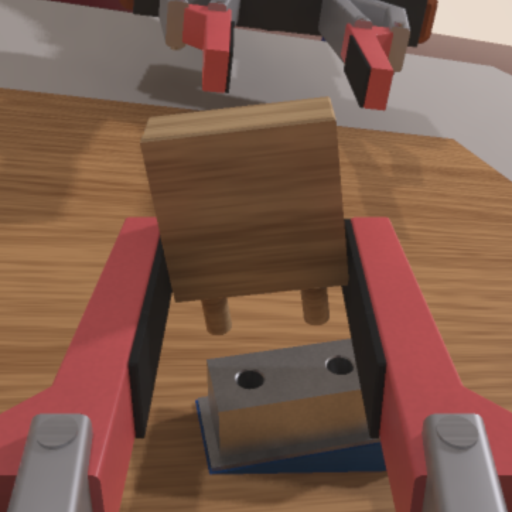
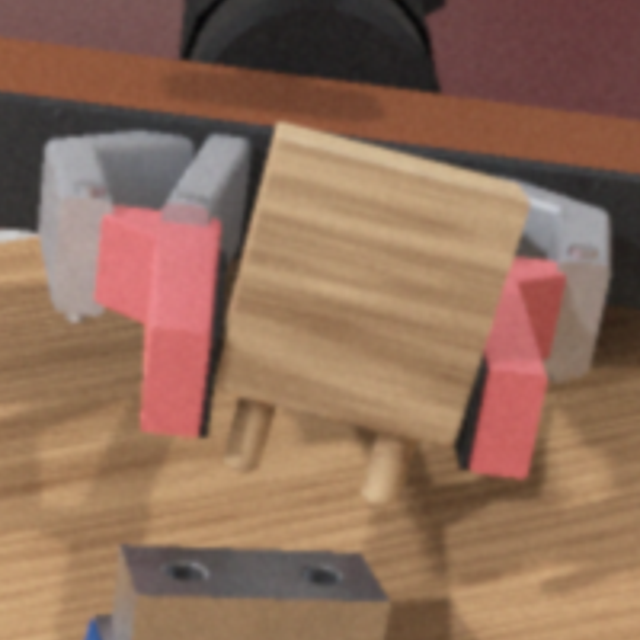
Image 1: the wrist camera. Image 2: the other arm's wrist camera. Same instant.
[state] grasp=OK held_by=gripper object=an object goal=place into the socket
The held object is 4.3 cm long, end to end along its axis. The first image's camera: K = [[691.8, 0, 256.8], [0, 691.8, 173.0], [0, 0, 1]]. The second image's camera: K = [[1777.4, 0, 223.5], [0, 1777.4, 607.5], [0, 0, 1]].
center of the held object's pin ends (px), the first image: (268, 324)
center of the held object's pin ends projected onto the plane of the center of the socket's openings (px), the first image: (267, 377)
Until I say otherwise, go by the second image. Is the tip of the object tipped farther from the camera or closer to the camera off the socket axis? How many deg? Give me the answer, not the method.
closer, 3°
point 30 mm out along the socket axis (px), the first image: (299, 242)
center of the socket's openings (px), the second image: (253, 572)
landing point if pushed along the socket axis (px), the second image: (295, 572)
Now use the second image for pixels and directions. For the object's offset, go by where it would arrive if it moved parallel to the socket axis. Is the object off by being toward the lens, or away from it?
Away from the lens, 2.0 mm.
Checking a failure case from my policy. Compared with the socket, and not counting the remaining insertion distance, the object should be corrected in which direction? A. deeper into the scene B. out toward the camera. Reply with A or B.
B
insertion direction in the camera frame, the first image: [0.00, 0.91, 0.42]
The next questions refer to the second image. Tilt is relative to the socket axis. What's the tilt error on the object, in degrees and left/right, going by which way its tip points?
7° left
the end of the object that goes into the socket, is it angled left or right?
left
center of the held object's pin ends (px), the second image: (309, 484)
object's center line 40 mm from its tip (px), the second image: (396, 183)
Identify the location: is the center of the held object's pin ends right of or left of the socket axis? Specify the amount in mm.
right, 5.4 mm
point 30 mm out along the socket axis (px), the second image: (285, 357)
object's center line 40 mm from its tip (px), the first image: (239, 133)
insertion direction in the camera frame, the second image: [-0.12, 0.89, 0.44]
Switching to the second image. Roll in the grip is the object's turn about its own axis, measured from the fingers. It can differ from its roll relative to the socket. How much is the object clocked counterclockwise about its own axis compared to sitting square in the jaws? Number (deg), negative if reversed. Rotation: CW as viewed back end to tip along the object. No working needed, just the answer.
0
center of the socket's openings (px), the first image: (295, 371)
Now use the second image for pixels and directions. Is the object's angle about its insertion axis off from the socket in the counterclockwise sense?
No.
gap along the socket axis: 12.9 mm
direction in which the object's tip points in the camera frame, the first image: [0.12, 0.88, 0.45]
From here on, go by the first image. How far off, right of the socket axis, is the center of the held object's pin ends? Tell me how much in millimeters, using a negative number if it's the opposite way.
-5.5
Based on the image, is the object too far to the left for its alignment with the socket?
Yes
